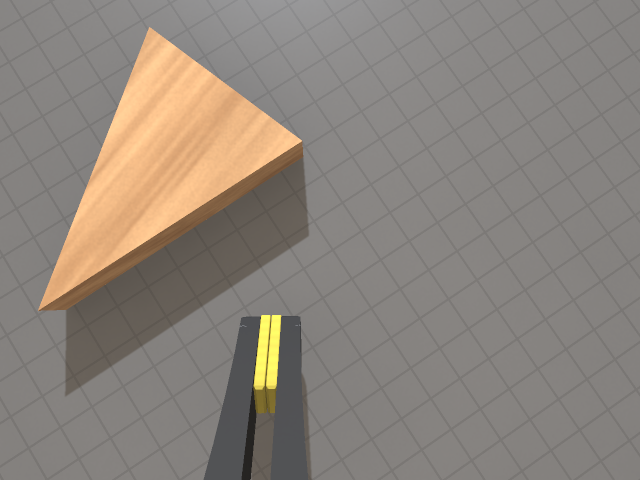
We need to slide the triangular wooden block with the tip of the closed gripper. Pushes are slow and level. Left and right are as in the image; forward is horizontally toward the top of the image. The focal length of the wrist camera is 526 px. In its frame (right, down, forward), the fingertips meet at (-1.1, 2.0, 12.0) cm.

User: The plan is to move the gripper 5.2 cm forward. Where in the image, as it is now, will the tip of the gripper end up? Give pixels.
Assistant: (272, 106)

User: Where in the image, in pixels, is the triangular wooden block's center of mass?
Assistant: (172, 163)

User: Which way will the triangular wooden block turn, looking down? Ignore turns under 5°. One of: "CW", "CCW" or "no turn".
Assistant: CCW

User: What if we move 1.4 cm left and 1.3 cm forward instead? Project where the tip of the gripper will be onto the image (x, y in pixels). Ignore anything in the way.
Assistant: (214, 271)

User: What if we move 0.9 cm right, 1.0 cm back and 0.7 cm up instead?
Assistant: (313, 375)

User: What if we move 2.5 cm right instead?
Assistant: (382, 326)
